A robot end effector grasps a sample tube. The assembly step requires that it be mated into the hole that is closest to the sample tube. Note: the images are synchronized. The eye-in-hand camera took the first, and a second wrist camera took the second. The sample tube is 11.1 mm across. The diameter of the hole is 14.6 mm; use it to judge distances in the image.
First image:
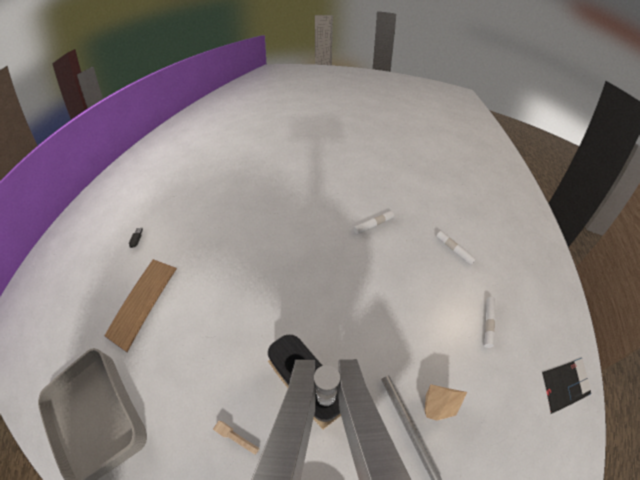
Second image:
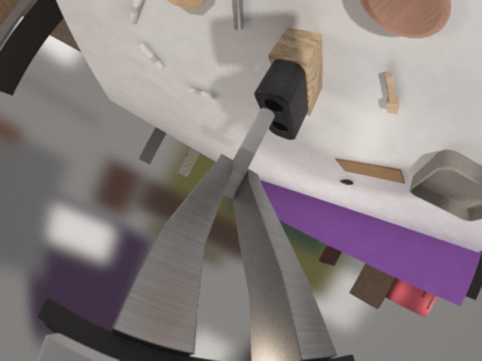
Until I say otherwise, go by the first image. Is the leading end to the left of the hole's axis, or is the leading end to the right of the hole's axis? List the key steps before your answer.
Leading end at x=326, y=397, hole at x=324, y=397
Gap along the axis ≈ 7.0 mm
Pushed straight in, it lands at x=326, y=398
Its miss has a component of 2.2 px to the right
Scale that way ≈ 1.52 px/mm
Offset = 2.2 / 1.52 = 1.4 mm
Final answer: right
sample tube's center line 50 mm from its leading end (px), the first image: x=326, y=383
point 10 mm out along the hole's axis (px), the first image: x=324, y=395
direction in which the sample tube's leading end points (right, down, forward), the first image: [-0.01, 0.67, 0.74]
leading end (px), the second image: x=267, y=112
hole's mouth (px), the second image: x=273, y=106
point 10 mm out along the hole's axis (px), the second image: x=266, y=117
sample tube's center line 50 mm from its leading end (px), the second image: x=233, y=177
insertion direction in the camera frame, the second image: [0.46, -0.89, 0.08]
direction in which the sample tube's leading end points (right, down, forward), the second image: [0.45, -0.89, 0.08]
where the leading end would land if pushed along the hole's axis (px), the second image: x=271, y=104
